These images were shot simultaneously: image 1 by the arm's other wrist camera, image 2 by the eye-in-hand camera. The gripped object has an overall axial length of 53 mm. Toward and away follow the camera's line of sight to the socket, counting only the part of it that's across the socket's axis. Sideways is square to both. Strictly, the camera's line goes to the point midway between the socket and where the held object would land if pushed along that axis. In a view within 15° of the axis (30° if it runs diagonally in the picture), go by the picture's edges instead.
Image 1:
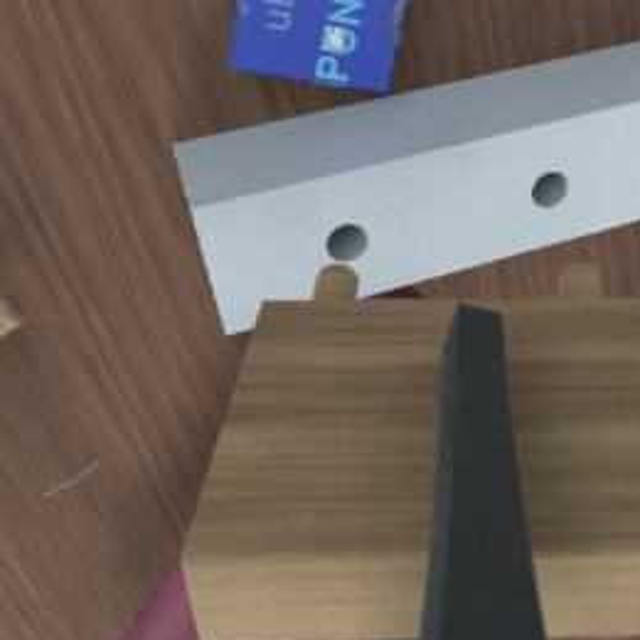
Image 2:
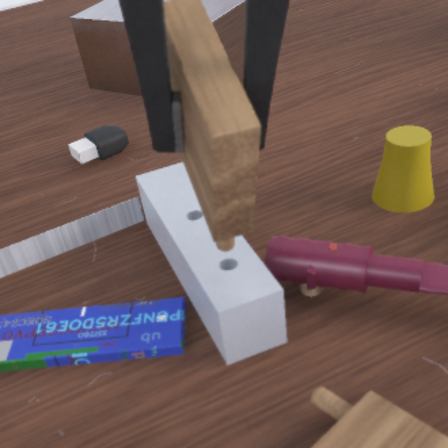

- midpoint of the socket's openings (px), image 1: [451, 215]
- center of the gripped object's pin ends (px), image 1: [458, 278]
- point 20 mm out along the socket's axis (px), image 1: [503, 282]
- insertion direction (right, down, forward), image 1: [-0.38, -0.48, 0.79]
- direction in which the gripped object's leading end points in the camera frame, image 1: [-0.03, -0.52, 0.85]
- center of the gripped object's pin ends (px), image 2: [209, 203]
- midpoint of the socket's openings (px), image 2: [210, 238]
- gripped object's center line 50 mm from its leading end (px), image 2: [204, 69]
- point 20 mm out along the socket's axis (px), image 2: [201, 185]
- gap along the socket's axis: 1.60 cm
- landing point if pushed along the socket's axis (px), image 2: [216, 245]
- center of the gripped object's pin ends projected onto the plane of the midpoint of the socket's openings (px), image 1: [421, 224]
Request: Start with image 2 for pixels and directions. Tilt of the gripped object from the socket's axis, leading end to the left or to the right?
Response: left
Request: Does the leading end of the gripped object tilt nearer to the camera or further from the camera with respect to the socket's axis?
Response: further
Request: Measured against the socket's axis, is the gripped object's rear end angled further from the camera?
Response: no
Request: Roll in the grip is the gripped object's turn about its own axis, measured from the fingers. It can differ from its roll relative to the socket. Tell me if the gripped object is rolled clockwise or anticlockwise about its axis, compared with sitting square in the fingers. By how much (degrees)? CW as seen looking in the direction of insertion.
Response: anticlockwise, 16°
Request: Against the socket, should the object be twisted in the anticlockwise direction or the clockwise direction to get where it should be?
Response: anticlockwise
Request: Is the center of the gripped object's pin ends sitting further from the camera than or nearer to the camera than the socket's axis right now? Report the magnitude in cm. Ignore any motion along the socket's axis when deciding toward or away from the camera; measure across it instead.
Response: nearer, 0.46 cm
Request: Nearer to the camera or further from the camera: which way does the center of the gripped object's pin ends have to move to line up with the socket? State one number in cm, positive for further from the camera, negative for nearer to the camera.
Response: 0.46
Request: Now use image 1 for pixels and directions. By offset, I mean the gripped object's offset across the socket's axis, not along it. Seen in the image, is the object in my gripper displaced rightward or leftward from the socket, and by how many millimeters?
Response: Leftward, 4.4 mm
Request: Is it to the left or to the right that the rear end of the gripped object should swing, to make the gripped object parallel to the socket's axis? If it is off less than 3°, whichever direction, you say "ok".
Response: right
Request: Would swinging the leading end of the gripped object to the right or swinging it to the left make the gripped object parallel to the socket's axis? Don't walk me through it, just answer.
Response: left
